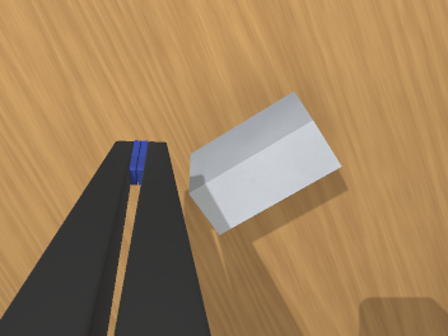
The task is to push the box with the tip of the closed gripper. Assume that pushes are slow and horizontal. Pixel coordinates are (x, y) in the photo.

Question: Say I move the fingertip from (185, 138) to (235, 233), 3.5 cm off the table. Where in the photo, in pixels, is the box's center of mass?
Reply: (258, 159)

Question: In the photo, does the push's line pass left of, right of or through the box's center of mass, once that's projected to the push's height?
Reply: Left of it

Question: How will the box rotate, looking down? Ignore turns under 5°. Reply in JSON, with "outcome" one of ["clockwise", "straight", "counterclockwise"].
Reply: {"outcome": "counterclockwise"}
